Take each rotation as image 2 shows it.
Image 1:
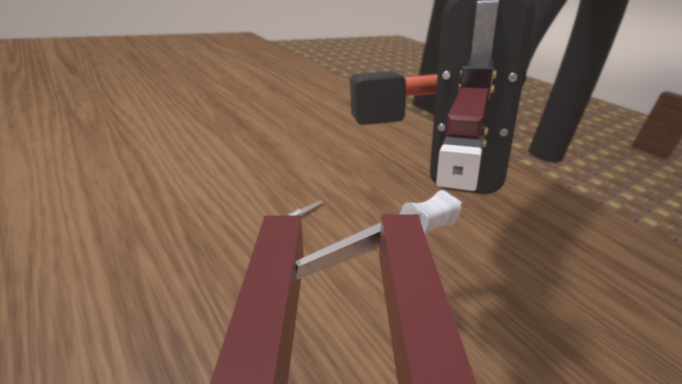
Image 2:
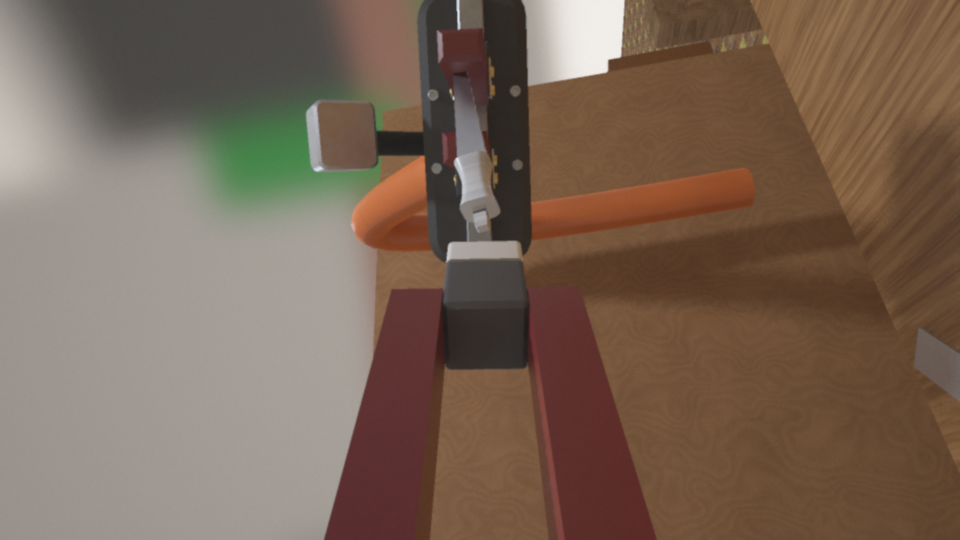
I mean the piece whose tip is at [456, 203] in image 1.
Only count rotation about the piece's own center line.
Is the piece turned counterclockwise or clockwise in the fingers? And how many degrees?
counterclockwise, 21°
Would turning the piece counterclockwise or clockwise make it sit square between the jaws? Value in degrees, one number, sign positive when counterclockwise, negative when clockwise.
-21
